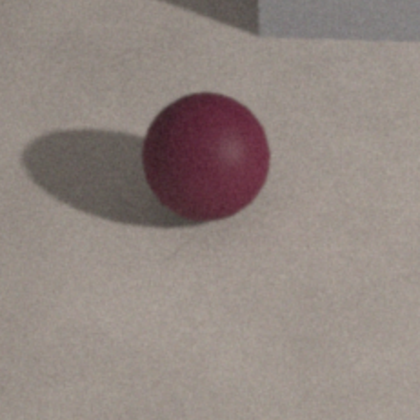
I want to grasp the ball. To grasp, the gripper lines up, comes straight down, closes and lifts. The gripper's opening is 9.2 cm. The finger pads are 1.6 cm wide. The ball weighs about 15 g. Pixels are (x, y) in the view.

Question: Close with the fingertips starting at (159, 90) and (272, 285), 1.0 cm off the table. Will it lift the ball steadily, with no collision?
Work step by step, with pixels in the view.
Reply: Way in: clear.
The fingers overlap it by 2.7 cm from their tips.
Width at the pads: 3.6 cm
Once gripped, the pads press on it head-on.
Weight: about 15 g
Center of mass: (206, 156), 0.1 cm horizontally from the middle of where it's gripped
The pads can hold that.
Answer: Yes
